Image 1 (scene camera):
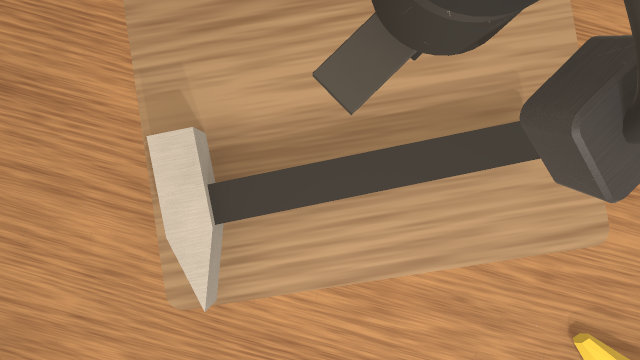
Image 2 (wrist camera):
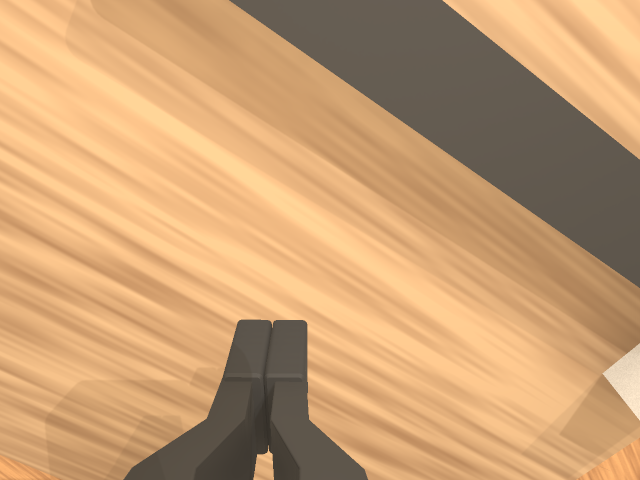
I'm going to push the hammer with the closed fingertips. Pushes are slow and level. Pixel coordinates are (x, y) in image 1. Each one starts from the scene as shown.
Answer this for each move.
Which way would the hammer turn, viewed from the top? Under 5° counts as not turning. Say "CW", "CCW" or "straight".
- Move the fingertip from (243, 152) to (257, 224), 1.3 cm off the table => CW
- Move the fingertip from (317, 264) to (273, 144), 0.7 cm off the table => CCW
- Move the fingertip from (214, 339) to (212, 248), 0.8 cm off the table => straight
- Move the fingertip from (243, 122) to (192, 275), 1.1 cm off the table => CW
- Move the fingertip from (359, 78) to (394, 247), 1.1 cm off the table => CW
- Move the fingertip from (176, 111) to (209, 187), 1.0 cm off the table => straight
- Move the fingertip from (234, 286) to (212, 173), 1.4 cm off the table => CCW
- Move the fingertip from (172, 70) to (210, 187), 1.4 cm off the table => straight
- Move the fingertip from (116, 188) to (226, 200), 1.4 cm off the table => straight
